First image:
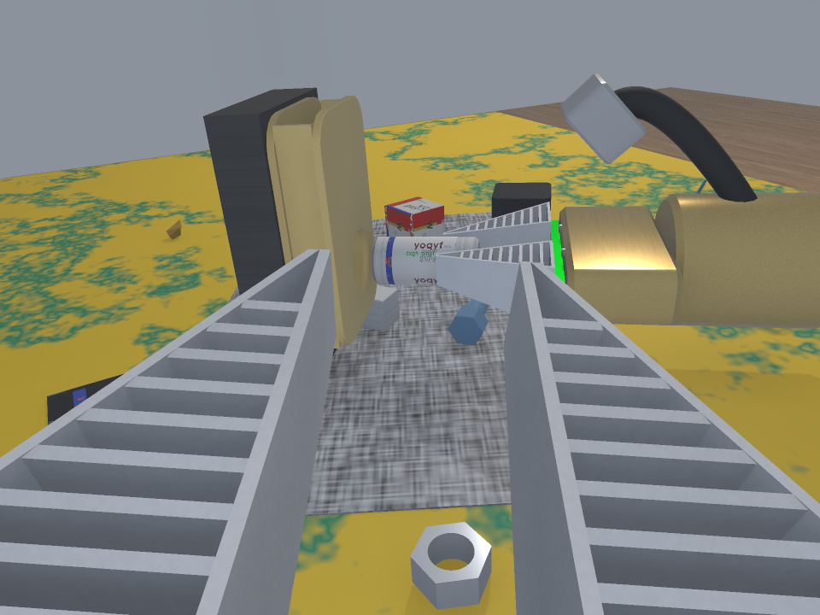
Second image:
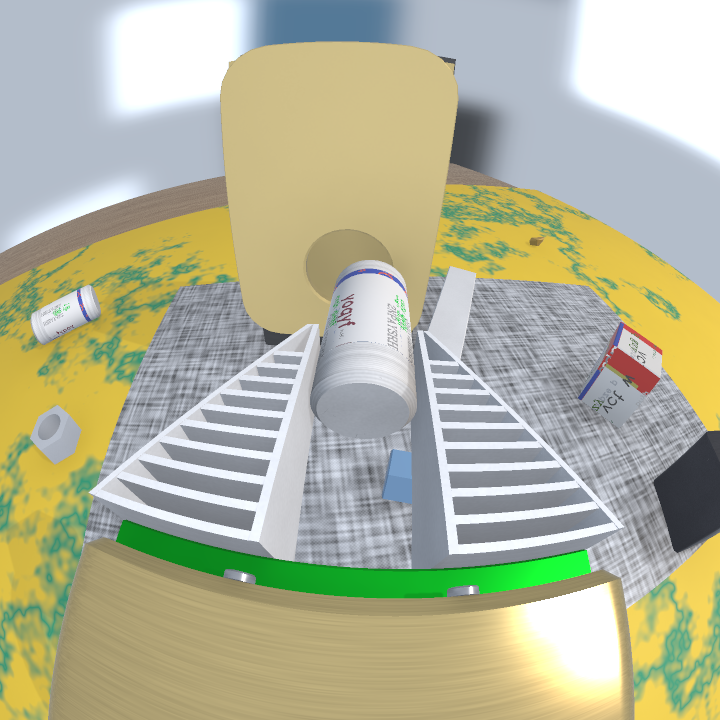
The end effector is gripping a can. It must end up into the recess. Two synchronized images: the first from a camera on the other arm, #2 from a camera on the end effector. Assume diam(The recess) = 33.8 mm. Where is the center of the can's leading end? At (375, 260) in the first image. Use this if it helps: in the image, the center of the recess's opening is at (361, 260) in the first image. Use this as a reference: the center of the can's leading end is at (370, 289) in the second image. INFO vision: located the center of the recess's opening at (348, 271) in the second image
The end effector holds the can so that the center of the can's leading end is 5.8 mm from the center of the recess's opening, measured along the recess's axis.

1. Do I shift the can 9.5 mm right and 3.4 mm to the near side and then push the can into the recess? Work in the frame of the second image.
No. That move goes the wrong way. Shift the can 9.5 mm left and 3.4 mm to the near side. Then guide it straight in.
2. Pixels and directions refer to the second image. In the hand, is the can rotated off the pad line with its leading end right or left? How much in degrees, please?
0.1 degrees right
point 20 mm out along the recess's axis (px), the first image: (396, 260)
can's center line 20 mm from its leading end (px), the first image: (410, 260)
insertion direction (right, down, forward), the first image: [-0.98, -0.02, 0.18]
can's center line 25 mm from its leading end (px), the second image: (368, 330)
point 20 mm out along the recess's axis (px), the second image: (342, 299)
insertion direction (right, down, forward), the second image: [0.05, -0.68, 0.74]
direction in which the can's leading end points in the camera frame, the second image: [0.05, -0.68, 0.73]
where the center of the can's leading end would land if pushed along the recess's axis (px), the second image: (371, 281)
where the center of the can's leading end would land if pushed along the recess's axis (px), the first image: (366, 260)
